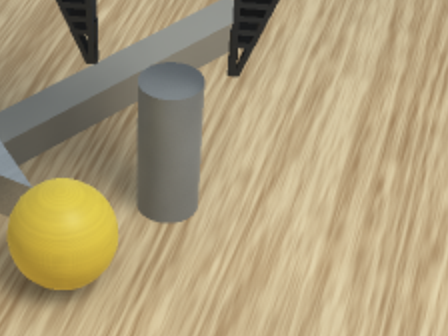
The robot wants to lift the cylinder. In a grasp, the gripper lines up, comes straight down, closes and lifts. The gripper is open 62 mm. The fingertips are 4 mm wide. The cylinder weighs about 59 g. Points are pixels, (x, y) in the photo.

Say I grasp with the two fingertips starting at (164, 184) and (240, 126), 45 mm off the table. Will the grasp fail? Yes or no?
Yes
